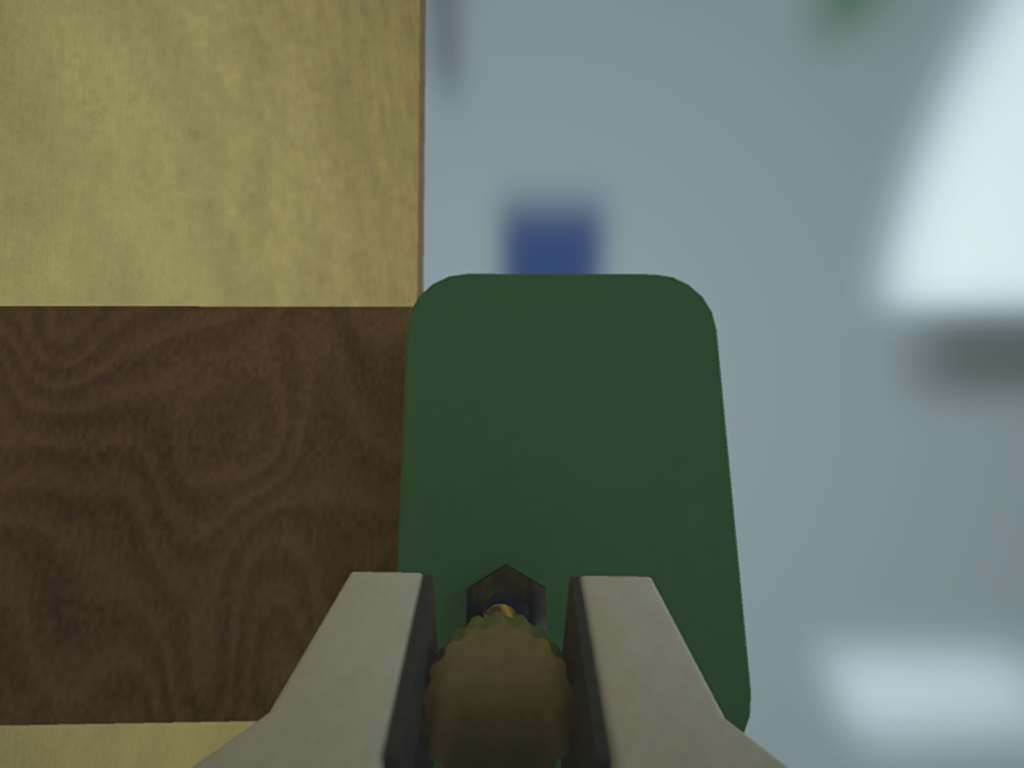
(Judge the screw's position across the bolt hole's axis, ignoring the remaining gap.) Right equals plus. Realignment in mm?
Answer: 1 mm
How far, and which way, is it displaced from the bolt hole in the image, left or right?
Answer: 1 mm left
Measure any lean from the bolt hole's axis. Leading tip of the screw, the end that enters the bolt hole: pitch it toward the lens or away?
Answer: Toward the lens
